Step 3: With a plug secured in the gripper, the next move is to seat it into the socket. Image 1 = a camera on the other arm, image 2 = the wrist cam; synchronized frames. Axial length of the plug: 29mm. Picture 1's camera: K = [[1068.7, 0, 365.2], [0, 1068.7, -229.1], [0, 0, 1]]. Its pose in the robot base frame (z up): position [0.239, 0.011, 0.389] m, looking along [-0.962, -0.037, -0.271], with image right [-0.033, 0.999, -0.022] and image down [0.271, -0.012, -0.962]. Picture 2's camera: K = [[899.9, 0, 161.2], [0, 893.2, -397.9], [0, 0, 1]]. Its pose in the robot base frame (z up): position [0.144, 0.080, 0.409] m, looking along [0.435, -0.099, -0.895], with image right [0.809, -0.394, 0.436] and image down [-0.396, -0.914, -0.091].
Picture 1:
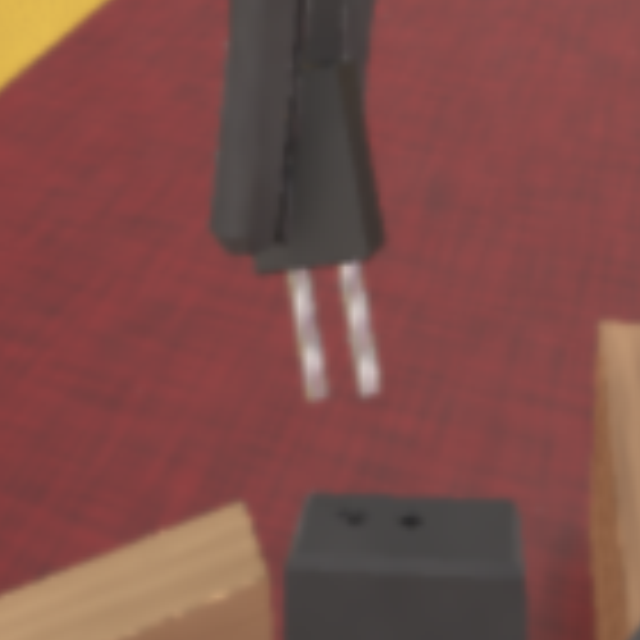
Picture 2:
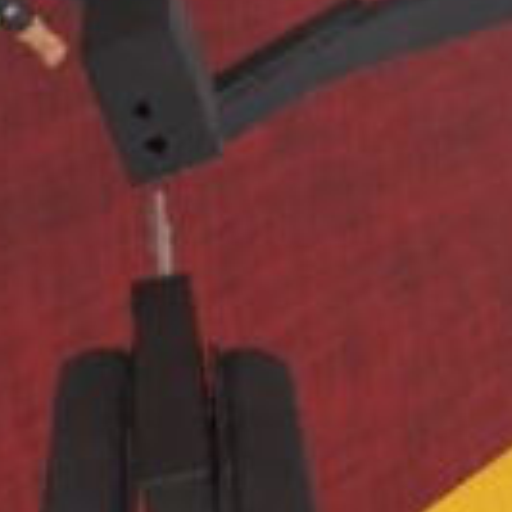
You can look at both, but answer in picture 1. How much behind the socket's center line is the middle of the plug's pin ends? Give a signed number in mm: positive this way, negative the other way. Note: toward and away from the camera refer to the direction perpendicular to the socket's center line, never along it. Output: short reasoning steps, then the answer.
Picture 1: tip at (343, 392), socket at (382, 517)
Picture 2: tip at (159, 214), socket at (149, 129)
Let g be the gap along the axis, d the offset away from picture 1's camera, and s the offset to the right in picture 1
s ≈ -3.5 mm
In picture 1 it looks 9.3 mm out along the axis: 0.91 g + 0.41 d + 0.01 s = 9.3
In picture 2 it looks 1.0 mm across the axis (right is positive): -0.91 d - 0.42 s = 1.0
Solving: g = 10.0 mm, d = 0.5 mm
Answer: 0.5
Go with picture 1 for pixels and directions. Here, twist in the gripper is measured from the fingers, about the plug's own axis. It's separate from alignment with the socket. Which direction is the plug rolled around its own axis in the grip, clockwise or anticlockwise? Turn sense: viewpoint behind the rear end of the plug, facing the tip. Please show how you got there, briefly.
Across its tip, its midline runs from (308, 396) to (379, 389)
Square in the fingers, that would run from (310, 393) to (377, 391)
So it's rolled about 9° anticlockwise
Answer: anticlockwise
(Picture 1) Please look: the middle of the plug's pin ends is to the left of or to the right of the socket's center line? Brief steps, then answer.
Tip at (343, 392), socket at (382, 517)
Gap along the axis ≈ 10.0 mm
Pushed straight in, it lands at (343, 514)
Its miss has a component of 38.8 px to the left
Scale that way ≈ 11.24 px/mm
Offset = 38.8 / 11.24 = 3.5 mm
Answer: left
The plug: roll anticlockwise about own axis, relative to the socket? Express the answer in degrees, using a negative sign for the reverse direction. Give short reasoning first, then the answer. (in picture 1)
Across its tip, its midline runs from (308, 396) to (379, 389)
Matched to the socket, that would run from (306, 399) to (381, 386)
So it's rolled about 12° clockwise
Answer: -12
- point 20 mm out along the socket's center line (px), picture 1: (380, 276)
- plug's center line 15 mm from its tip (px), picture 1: (315, 219)
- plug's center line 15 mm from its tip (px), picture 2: (170, 351)
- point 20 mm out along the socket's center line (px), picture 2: (151, 258)
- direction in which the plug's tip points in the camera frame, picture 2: [-0.08, -0.27, 0.96]
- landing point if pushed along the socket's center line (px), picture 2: (157, 153)
